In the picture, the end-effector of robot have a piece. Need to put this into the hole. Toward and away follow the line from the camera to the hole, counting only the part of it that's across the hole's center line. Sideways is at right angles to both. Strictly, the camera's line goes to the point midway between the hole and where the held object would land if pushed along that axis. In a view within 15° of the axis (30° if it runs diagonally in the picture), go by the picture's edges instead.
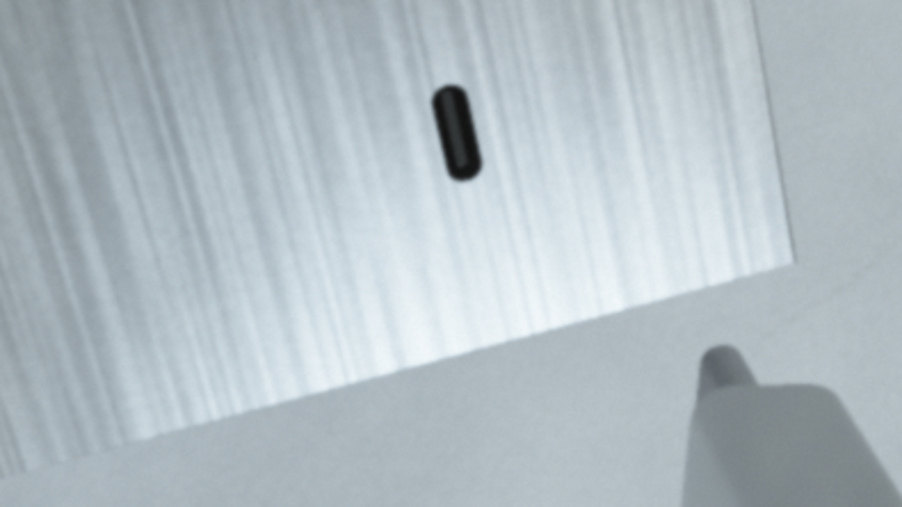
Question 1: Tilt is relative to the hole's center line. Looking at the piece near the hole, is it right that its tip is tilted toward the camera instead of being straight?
No

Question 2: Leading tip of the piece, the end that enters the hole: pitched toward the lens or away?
Away

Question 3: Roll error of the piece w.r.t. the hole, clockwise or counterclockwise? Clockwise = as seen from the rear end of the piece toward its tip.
clockwise

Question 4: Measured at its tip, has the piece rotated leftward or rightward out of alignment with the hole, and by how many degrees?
Rightward, 3°

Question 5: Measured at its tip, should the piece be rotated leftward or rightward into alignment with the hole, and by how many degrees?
Leftward, 3°

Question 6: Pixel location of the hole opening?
[457, 133]

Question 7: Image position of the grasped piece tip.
[715, 402]

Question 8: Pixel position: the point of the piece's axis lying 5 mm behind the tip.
[743, 454]

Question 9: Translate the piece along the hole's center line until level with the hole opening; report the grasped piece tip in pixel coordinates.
[529, 111]

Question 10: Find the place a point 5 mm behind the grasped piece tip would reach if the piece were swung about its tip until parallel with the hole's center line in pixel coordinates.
[749, 455]
